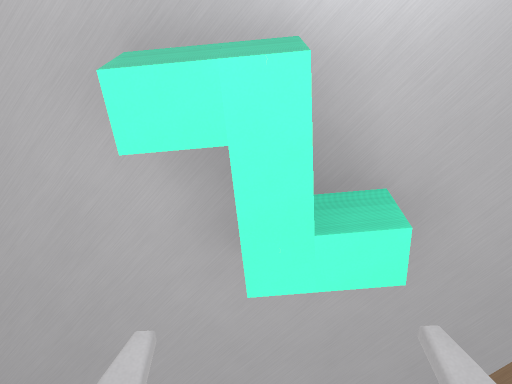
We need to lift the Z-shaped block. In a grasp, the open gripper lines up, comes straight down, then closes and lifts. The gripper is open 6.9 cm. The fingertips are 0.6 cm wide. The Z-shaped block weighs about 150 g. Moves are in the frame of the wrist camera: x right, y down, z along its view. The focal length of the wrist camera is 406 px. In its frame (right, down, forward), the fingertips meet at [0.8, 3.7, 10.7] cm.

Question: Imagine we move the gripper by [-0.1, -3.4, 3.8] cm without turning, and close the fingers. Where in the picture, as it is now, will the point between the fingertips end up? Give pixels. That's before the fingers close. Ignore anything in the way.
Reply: [277, 201]

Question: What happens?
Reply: The fingers miss it, and close on air.

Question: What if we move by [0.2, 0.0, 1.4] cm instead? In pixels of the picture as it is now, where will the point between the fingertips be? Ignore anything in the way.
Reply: [289, 317]

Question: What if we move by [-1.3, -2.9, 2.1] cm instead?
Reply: [240, 217]
